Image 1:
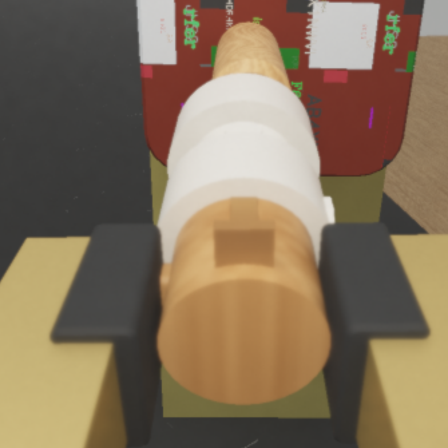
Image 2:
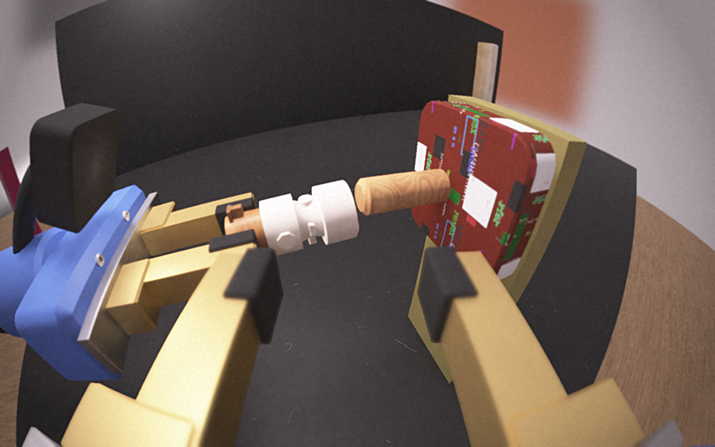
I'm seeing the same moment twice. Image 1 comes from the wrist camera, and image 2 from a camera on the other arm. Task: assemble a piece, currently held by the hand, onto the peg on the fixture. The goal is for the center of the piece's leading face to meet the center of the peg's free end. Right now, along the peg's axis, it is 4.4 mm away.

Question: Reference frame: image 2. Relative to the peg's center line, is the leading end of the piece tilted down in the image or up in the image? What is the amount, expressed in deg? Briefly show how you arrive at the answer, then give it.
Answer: Leading end at [348, 208]
30 mm back along its center line: [281, 225]
If it were straight, that would be at [280, 221]
The difference has a component of 4.3 px down in the image
At about 2.4 px/mm, that's 4.3 / 2.4 = 1.8 mm
Its tail end leans asin(1.8 / 30) = 3° that way, so its leading end points up in the image
Final answer: Up, 3°
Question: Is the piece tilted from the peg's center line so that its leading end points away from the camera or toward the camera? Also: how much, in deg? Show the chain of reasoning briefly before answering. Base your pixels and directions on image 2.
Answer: If it were straight, the piece would be seen about 74° from end-on
It's seen about 77° from end-on
Its tail end leans 77 - 74 = 3° away from the camera, so its leading end points toward the camera
Final answer: Toward, 3°
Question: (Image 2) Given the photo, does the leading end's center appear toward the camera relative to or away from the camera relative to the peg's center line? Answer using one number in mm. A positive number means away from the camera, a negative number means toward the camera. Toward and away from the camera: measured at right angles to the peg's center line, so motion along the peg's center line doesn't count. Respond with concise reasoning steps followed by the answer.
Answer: Image 2: leading end at [348, 208], peg at [359, 197]
Image 1: leading end at [243, 137], peg at [251, 103]
Let g be the gap along the axis, d the offset away from image 2's camera, and s the offset downward in image 2
s ≈ 3.9 mm
In image 2 it looks 5.4 mm out along the axis: 0.95 g + 0.31 d - 0.01 s = 5.4
In image 1 it looks -1.8 mm across the axis (right is positive): -0.89 d + 0.45 s = -1.8
Solving: g = 4.4 mm, d = 4.0 mm
Final answer: 4.0
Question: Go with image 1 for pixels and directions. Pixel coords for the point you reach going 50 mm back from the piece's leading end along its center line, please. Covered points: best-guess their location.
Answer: [244, 331]
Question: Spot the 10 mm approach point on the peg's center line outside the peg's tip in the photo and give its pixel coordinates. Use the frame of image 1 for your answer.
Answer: [252, 120]
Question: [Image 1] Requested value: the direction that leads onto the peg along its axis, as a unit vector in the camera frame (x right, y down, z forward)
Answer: [-0.03, -0.42, 0.91]
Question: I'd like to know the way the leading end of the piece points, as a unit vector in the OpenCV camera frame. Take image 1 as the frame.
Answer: [-0.02, -0.48, 0.88]
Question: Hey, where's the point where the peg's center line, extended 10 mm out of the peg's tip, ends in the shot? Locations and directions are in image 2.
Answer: [336, 201]
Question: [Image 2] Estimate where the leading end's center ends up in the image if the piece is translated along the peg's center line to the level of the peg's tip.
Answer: [358, 207]
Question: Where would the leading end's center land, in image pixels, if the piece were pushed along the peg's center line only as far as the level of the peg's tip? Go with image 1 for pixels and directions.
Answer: [243, 129]
